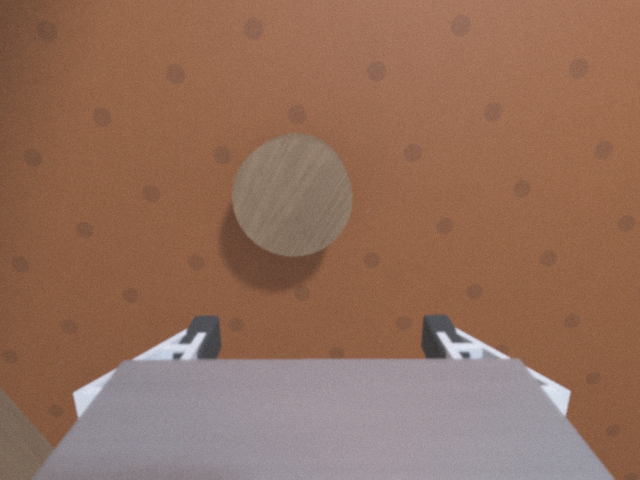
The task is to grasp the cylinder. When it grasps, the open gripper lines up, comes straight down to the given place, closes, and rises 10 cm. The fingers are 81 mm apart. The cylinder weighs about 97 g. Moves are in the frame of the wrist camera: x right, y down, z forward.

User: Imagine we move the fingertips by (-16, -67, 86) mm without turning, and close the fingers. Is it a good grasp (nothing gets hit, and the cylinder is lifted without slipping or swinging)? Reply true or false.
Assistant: true

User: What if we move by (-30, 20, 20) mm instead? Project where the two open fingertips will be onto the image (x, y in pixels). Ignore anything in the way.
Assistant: (163, 366) and (343, 365)

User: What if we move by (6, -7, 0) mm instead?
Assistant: (236, 315) and (437, 315)

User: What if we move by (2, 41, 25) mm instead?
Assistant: (237, 408) and (412, 408)

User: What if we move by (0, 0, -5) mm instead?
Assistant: (217, 335) and (425, 334)

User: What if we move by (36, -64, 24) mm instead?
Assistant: (312, 182) and (488, 181)

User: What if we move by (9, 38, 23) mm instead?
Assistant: (252, 404) and (429, 404)

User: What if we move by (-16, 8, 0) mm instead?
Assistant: (180, 353) and (381, 352)

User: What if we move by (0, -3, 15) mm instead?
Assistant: (228, 318) and (413, 318)
